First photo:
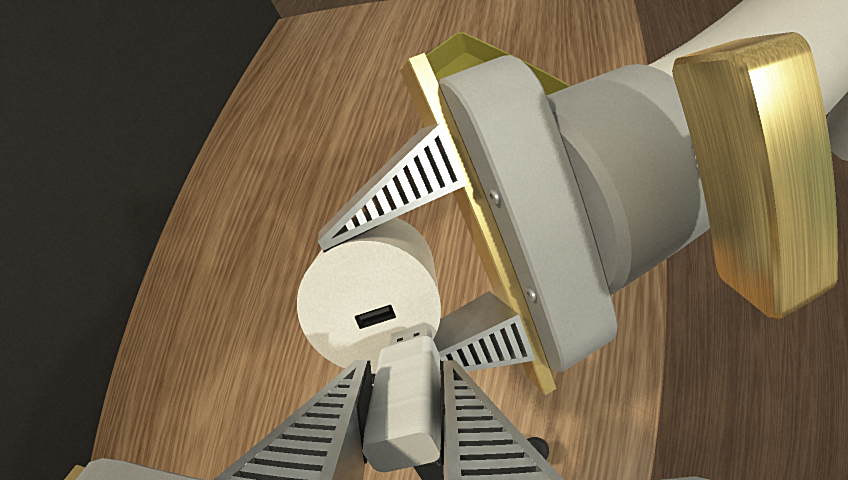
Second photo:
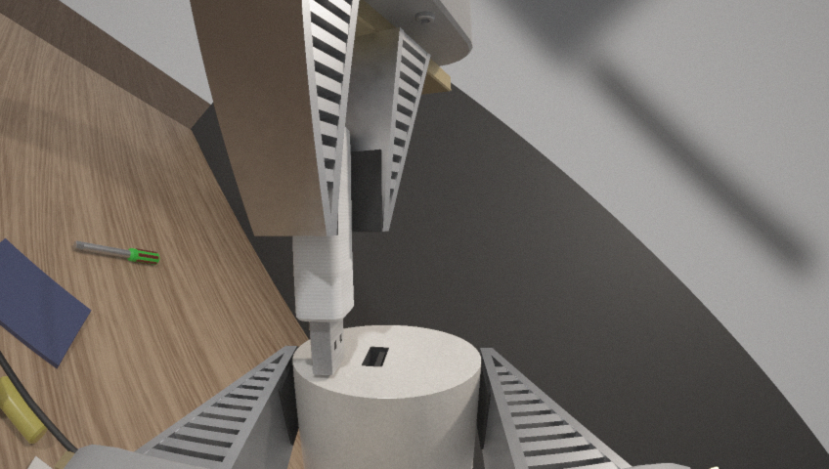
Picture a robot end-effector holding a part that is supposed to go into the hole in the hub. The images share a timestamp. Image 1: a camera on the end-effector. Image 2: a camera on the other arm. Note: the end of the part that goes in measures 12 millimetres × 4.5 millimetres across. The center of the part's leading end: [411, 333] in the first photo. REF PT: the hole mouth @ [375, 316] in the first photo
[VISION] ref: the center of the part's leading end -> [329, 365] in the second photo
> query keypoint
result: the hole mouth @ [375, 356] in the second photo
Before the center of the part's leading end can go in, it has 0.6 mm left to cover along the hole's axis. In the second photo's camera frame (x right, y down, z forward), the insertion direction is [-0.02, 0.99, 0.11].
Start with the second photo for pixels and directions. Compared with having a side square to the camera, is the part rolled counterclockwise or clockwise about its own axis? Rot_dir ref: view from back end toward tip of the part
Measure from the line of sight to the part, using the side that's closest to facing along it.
Clockwise
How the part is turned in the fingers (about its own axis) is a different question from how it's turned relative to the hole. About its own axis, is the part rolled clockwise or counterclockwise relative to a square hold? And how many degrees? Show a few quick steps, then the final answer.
Across its tip, its midline runs from [319, 365] to [339, 366]
Square in the fingers, that would run from [321, 364] to [338, 367]
So it's rolled about 20° counterclockwise
Answer: 20 degrees counterclockwise
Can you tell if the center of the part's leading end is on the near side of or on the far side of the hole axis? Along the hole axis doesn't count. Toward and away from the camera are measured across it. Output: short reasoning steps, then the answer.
The second photo: tip at [329, 365], hole at [375, 356]
The first photo: tip at [411, 333], hole at [375, 316]
Let g be the gap along the axis, d the offset away from the second photo's camera, and s the offset to the right in the second photo
s ≈ -10.6 mm
In the second photo it looks -2.2 mm out along the axis: 0.92 g + 0.38 d + 0.02 s = -2.2
In the first photo it looks 12.1 mm across the axis (right is positive): -0.73 d - 0.69 s = 12.1
Solving: g = 0.5 mm, d = -6.6 mm
Answer: Near side
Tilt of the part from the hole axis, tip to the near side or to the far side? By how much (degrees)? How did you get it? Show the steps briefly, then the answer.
If it were straight, the part would be seen about 66° from end-on
It's seen about 70° from end-on
Its back end leans 70 - 66 = 4° to the far side, so its tip points to the near side
Answer: 4 degrees to the near side
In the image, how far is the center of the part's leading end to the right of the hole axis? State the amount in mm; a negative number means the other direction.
-10.6
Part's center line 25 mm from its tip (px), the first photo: [407, 381]
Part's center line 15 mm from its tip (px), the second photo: [325, 299]
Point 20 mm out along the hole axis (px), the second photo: [375, 273]
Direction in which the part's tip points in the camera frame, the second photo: [0.01, 1.00, 0.05]
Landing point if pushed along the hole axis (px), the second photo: [329, 368]
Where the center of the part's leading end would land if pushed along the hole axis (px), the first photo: [411, 332]
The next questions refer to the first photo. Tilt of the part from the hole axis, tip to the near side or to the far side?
Near side
